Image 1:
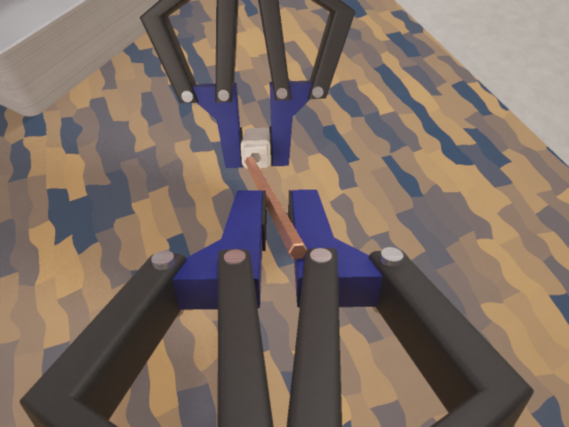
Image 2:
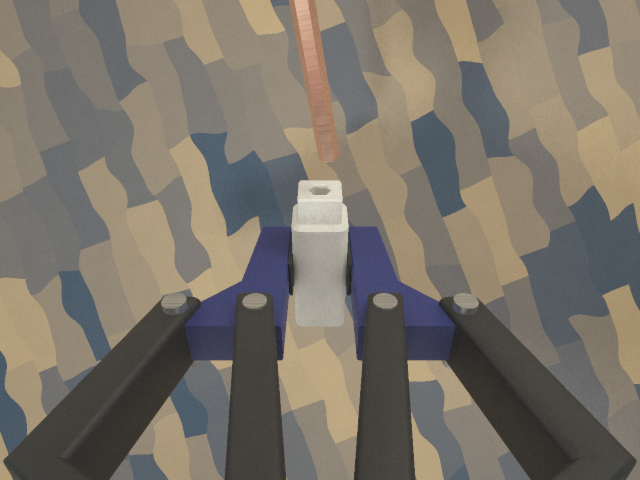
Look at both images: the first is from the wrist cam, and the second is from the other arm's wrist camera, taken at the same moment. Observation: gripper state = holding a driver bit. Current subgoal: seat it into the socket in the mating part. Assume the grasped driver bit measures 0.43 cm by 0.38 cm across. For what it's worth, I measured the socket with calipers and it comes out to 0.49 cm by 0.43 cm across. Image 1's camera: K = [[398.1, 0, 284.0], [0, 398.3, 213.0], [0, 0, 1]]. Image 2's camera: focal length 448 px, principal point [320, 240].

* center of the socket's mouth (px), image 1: [255, 158]
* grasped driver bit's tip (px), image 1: [249, 161]
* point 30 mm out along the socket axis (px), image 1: [253, 179]
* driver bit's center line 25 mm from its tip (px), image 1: [259, 179]
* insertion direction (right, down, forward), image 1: [-0.04, -0.38, 0.93]
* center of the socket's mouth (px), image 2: [319, 189]
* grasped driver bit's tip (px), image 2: [329, 158]
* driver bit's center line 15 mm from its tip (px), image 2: [316, 85]
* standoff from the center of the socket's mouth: 7.8 mm
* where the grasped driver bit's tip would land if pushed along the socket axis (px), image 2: [329, 191]
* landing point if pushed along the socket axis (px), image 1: [250, 156]
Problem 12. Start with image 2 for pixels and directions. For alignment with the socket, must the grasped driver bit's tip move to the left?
yes
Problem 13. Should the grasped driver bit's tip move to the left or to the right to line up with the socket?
left
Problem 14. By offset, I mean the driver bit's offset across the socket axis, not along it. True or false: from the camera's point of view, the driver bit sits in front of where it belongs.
True
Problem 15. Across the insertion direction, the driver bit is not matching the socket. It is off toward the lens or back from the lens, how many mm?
Toward the lens, 0.8 mm.
